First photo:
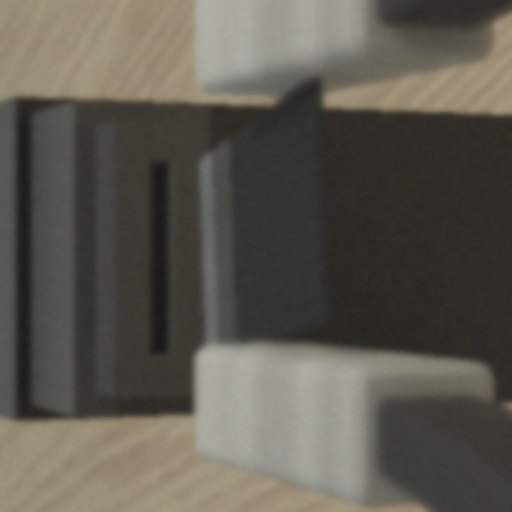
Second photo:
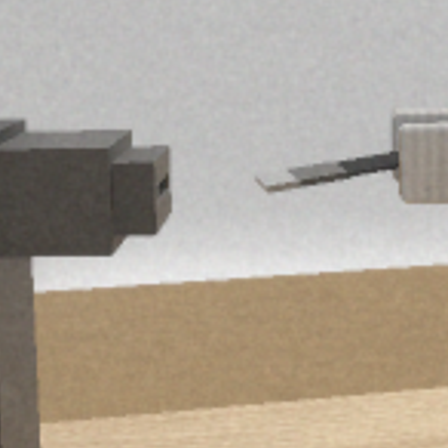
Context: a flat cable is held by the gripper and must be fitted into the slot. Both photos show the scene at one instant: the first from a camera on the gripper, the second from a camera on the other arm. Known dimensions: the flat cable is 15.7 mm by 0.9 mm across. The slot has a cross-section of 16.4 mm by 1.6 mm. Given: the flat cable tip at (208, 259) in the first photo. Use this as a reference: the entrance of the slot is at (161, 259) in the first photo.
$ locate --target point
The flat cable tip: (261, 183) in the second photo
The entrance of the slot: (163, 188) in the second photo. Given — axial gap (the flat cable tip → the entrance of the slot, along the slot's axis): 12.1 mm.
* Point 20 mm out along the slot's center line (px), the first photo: (250, 259)
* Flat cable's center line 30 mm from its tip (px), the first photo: (313, 202)
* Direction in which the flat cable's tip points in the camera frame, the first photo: [-0.25, 0.12, 0.96]
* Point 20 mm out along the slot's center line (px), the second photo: (325, 185)
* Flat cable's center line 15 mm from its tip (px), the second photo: (379, 162)
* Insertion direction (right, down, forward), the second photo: [-1.00, 0.02, -0.02]
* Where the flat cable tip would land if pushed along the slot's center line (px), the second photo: (163, 185)
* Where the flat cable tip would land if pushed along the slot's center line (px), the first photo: (157, 259)
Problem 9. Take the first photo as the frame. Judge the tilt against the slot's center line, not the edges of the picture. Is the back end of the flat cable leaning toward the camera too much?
Yes
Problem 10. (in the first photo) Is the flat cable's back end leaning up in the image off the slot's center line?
Yes
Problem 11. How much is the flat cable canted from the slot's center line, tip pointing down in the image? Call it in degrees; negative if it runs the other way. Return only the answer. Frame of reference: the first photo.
7
